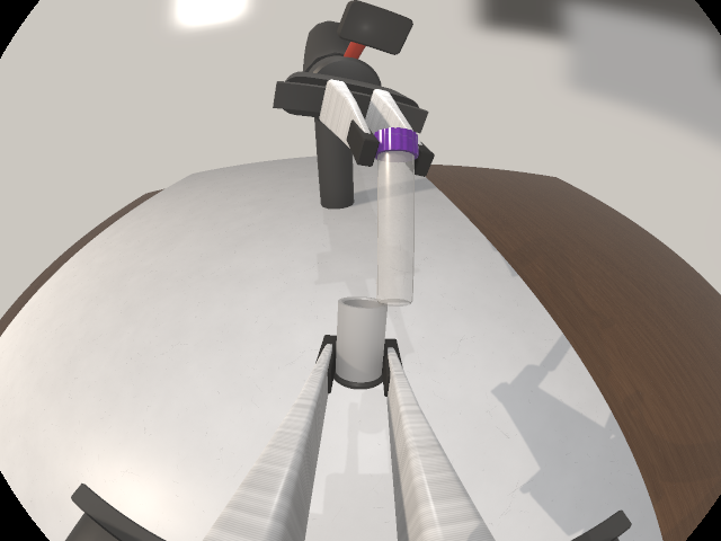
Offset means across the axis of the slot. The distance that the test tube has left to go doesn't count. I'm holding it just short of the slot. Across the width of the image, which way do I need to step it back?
To the left.

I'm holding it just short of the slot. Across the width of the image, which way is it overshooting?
To the right.

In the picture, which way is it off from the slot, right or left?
right

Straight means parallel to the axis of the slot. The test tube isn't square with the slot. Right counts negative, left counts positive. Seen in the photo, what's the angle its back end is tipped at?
3.3°
